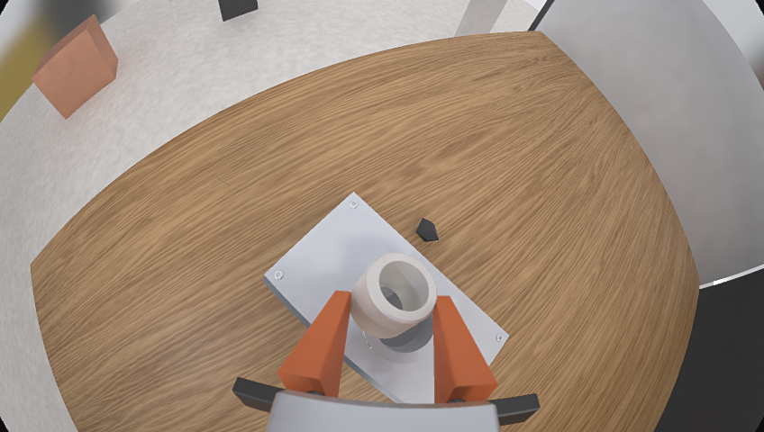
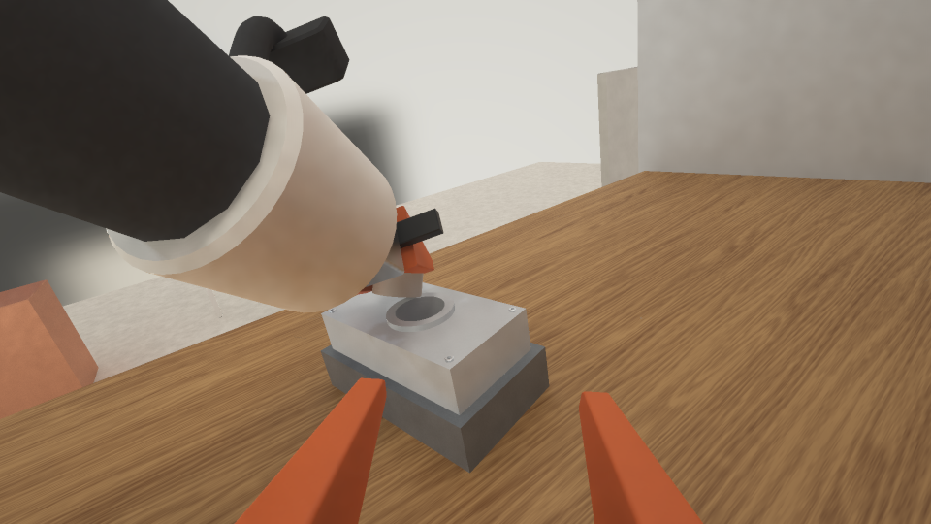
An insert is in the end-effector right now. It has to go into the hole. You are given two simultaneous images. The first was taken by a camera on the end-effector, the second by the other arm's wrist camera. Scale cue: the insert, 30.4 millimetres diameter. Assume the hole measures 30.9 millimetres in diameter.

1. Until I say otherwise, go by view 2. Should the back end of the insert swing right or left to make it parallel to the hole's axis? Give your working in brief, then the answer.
Leading end at [397, 293]
10 mm back along its center line: [398, 278]
If it were straight, that would be at [393, 279]
The difference has a component of 5.0 px right
At about 1.64 px/mm, that's 5.0 / 1.64 = 3.0 mm
Its back end leans asin(3.0 / 10) = 17° that way, so its leading end points left
=> left
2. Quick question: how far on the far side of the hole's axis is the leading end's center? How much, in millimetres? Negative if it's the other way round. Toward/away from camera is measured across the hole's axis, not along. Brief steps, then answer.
View 2: leading end at [397, 293], hole at [419, 308]
View 1: leading end at [381, 306], hole at [406, 322]
Let g be the gap along the axis, d the offset away from view 2's camera, and s the offset to the right in view 2
s ≈ -11.6 mm
In view 2 it looks 12.0 mm out along the axis: 0.9 g + 0.44 d + 0.01 s = 12.0
In view 1 it looks -5.4 mm across the axis (down is positive): -0.92 d - 0.38 s = -5.4
Solving: g = 8.3 mm, d = 10.7 mm
=> 10.7
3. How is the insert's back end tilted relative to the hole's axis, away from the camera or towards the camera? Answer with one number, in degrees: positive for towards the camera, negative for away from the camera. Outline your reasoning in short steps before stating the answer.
Leading end at [397, 293]
10 mm back along its center line: [398, 278]
If it were straight, that would be at [393, 279]
The difference has a component of 1.6 px away from the camera
At about 0.6 px/mm, that's 1.6 / 0.6 = 2.7 mm
Its back end leans asin(2.7 / 10) = 16° that way, so its leading end points towards the camera
=> -16
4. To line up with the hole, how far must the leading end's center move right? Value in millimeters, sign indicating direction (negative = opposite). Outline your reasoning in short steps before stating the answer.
Leading end at [397, 293], hole at [419, 308]
Gap along the axis ≈ 8.2 mm
Pushed straight in, it lands at [400, 305]
Its miss has a component of 18.8 px left
Scale that way ≈ 1.63 px/mm
Offset = 18.8 / 1.63 = 11.5 mm
=> 11.5
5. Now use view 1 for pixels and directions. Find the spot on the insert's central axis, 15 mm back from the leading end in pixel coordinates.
[395, 293]
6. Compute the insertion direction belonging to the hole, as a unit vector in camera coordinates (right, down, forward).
[-0.17, 0.34, 0.92]
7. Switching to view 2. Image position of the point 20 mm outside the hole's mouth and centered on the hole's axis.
[413, 278]
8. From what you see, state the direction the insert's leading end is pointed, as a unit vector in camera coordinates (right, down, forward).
[-0.08, 1.00, 0.03]
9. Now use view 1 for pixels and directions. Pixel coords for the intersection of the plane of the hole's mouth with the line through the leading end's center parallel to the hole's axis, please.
[378, 306]
